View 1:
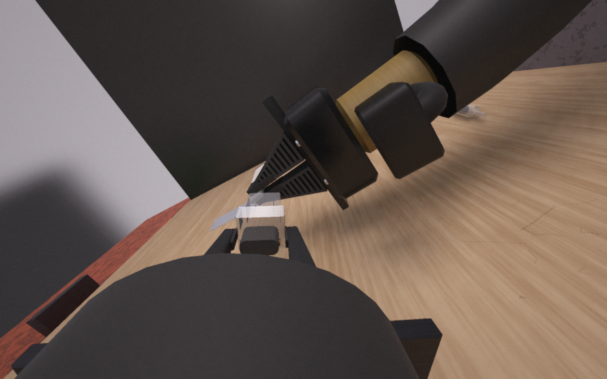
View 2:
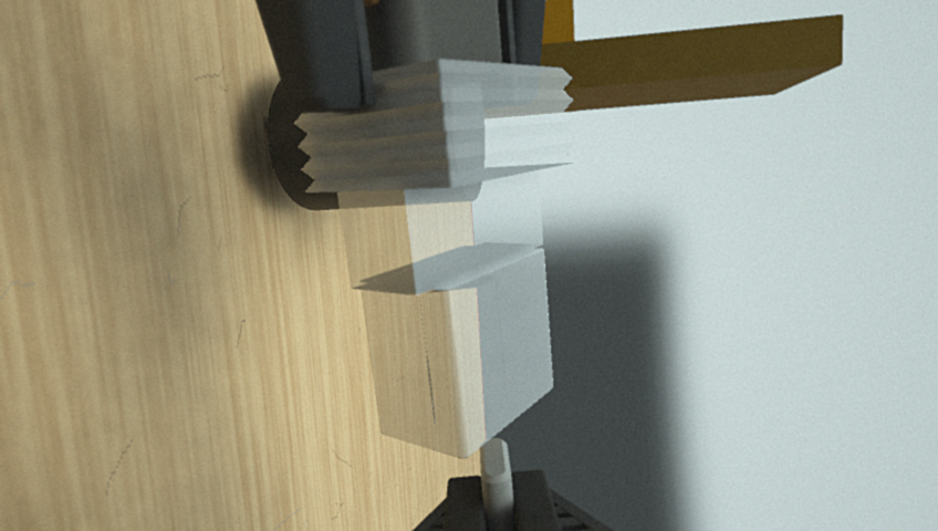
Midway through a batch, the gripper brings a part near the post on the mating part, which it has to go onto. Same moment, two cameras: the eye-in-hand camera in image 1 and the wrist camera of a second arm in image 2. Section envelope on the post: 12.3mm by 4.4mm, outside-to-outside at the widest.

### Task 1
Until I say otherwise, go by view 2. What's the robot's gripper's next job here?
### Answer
Twist the part 37 degrees counterclockwise, as seen from its back end. Shift the part 3 mm right and 7 mm away from the camera. Then guide it straight on.
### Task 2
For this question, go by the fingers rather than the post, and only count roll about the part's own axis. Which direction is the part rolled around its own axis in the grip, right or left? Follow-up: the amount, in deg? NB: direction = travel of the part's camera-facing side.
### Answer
0 degrees
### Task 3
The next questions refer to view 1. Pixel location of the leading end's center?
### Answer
[265, 201]
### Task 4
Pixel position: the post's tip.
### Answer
[256, 198]
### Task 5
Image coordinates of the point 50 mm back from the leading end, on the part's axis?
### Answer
[260, 240]
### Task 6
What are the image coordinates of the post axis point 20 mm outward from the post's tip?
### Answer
[253, 210]
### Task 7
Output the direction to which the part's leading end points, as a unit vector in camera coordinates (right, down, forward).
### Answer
[-0.07, -0.37, 0.92]
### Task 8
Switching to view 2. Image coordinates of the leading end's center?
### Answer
[471, 409]
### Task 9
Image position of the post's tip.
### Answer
[494, 455]
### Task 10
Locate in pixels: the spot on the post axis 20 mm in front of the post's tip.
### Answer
[482, 331]
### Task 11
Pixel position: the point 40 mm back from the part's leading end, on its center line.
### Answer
[440, 105]
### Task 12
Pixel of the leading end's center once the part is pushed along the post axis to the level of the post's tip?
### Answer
[479, 485]
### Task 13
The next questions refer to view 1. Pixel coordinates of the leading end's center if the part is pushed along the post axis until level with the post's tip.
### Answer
[266, 195]
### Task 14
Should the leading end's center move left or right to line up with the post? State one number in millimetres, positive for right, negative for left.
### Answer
-7
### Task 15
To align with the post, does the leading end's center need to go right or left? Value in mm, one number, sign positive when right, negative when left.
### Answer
-7
